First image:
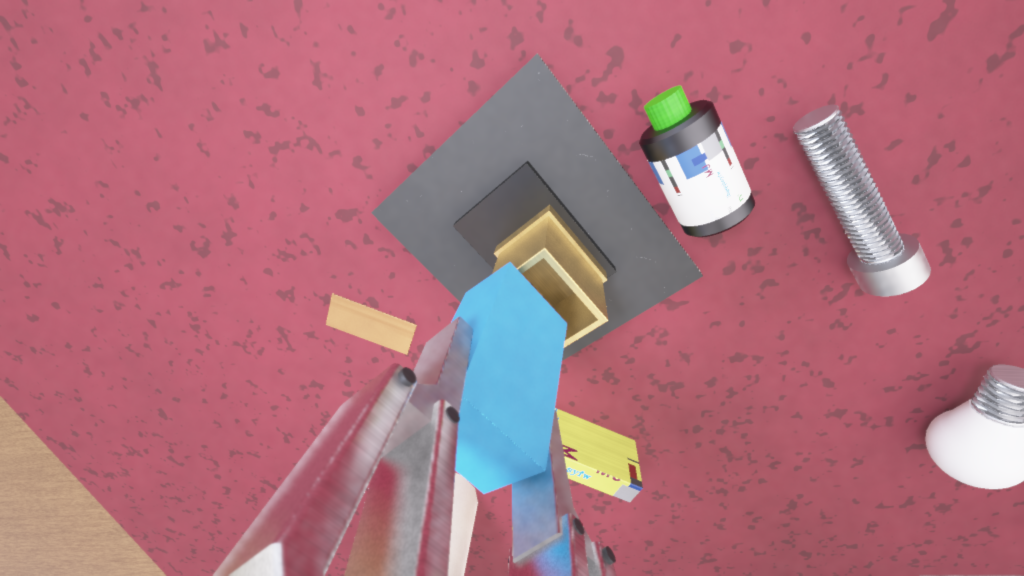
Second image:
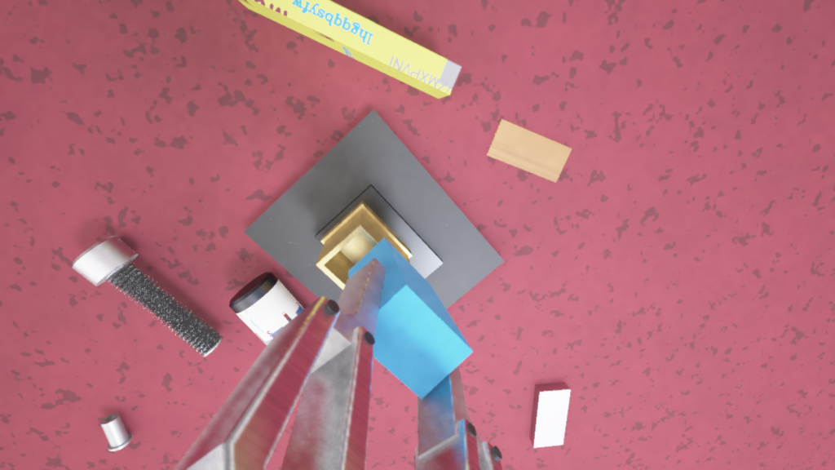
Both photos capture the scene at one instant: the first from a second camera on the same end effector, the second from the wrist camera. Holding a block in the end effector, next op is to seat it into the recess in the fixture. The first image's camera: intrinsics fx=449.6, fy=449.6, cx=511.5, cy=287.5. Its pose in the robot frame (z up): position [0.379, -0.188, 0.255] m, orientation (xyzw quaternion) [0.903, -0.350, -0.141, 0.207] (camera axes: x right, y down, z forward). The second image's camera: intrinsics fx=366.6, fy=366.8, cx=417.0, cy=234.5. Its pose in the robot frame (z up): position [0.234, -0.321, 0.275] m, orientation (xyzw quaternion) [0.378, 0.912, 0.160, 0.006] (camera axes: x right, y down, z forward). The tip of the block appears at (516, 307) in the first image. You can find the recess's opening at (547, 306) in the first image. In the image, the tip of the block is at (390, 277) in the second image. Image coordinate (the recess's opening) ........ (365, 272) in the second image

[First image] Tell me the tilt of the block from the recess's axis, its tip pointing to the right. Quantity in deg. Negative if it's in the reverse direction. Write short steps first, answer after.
Tip at (516, 307)
50 mm back along its center line: (492, 384)
If it were straight, that would be at (502, 377)
The difference has a component of 9.6 px to the left
At about 2.68 px/mm, that's 9.6 / 2.68 = 3.6 mm
Its back end leans asin(3.6 / 50) = 4° that way, so its tip points to the right
=> 4
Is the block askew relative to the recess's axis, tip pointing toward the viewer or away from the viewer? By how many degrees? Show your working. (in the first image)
Tip at (516, 307)
50 mm back along its center line: (492, 384)
If it were straight, that would be at (502, 377)
The difference has a component of 9.2 px away from the viewer
At about 2.08 px/mm, that's 9.2 / 2.08 = 4.4 mm
Its back end leans asin(4.4 / 50) = 5° that way, so its tip points toward the viewer
=> Toward, 5°
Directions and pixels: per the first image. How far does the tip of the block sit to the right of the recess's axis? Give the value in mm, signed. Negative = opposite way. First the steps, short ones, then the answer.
Tip at (516, 307), recess at (547, 306)
Gap along the axis ≈ 5.5 mm
Pushed straight in, it lands at (517, 302)
Its miss has a component of 30.1 px to the left
Scale that way ≈ 2.1 px/mm
Offset = 30.1 / 2.1 = 14.3 mm
=> -14.3
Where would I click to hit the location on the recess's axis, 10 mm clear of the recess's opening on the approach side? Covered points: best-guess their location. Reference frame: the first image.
(546, 317)
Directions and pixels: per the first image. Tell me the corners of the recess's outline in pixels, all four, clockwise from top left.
(496, 292), (543, 257), (598, 319), (550, 349)
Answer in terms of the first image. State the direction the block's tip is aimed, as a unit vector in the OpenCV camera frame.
[0.19, -0.54, 0.82]
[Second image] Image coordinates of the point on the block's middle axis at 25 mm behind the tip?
(395, 293)
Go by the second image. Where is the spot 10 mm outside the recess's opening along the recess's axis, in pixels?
(365, 279)
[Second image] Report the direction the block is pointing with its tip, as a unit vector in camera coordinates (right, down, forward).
[-0.19, -0.22, 0.96]
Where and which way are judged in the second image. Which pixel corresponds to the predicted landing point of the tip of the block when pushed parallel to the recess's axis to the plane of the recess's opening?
(389, 273)
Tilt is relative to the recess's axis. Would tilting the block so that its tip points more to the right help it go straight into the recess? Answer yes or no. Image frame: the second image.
yes
